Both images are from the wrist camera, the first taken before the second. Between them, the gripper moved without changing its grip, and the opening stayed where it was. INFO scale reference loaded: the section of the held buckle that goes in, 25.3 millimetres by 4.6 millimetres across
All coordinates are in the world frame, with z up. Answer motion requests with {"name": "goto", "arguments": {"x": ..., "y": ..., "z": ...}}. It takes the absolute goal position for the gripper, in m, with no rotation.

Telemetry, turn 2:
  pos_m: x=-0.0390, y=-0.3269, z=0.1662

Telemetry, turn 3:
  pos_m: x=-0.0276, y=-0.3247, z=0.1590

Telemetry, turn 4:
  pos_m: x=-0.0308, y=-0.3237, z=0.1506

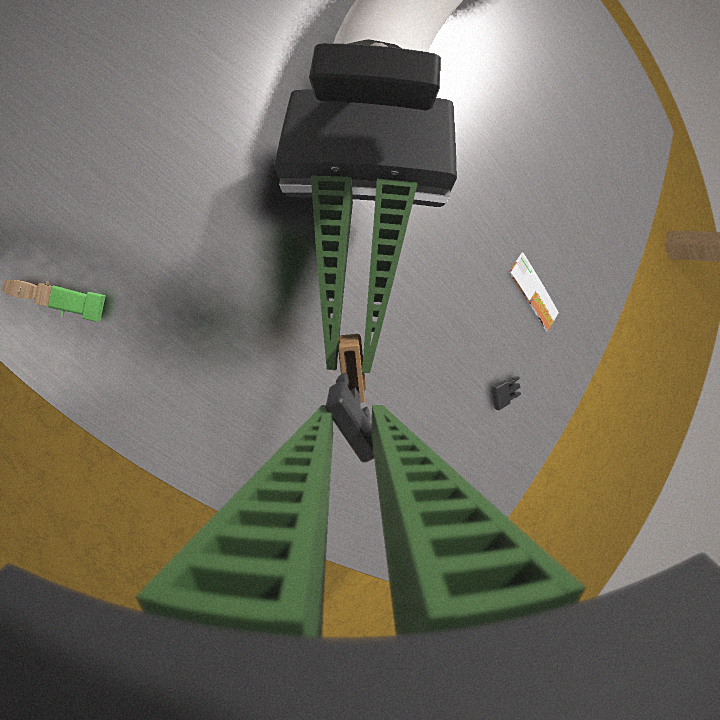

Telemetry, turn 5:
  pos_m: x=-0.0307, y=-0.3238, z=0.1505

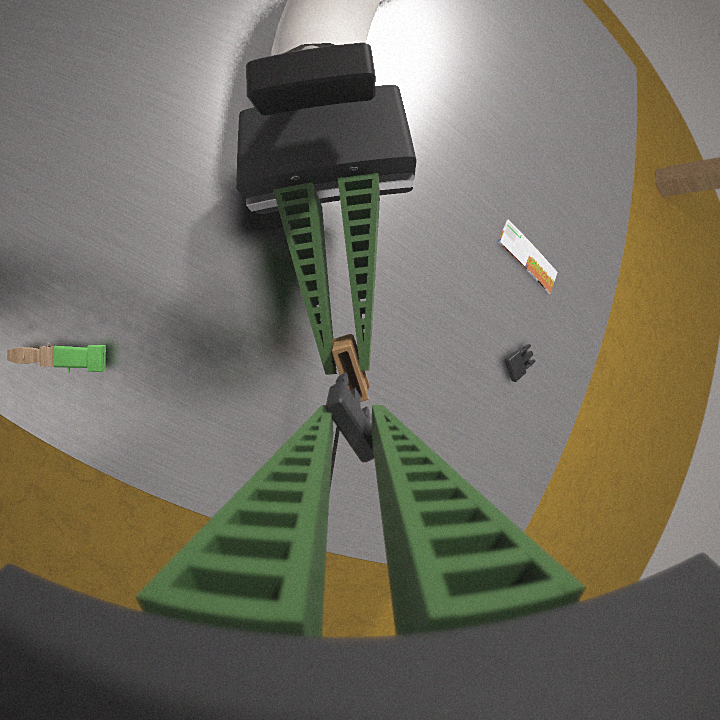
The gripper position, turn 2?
x=-0.0390, y=-0.3269, z=0.1662
